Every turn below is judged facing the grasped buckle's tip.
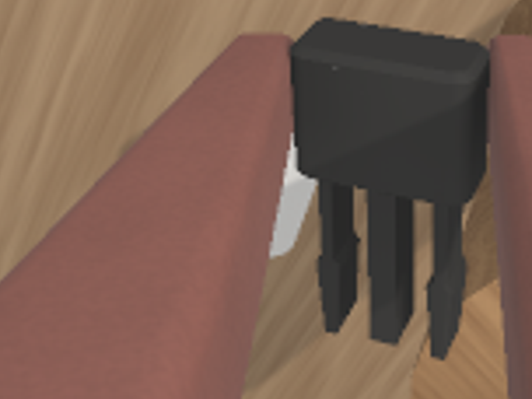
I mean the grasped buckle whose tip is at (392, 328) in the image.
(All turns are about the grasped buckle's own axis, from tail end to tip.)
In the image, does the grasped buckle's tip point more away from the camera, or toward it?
away
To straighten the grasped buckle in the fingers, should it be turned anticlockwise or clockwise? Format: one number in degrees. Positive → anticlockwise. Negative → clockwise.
-19
